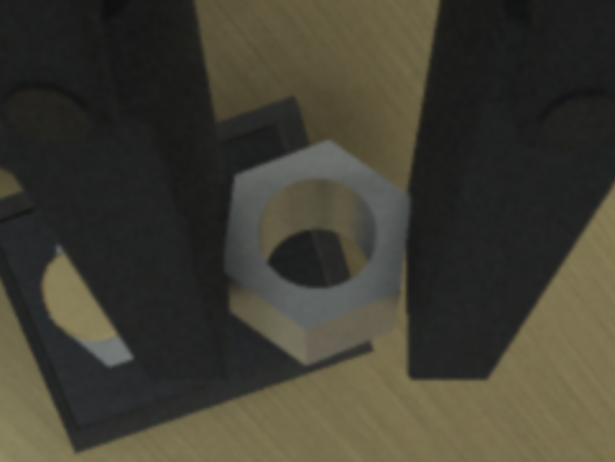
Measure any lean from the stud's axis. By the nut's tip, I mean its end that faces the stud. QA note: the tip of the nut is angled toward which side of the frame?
Right
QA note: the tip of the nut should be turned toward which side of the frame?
Left
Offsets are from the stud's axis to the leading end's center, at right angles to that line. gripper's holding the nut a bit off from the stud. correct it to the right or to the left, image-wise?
to the left
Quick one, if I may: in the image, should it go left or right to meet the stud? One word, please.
left
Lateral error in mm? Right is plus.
28 mm
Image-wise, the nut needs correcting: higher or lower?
Lower
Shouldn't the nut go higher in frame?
No
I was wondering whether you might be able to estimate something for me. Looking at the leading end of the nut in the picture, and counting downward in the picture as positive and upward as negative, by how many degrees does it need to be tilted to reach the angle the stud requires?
-26°
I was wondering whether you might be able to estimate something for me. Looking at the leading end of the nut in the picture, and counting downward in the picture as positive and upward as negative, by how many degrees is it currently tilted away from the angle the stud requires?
+26°
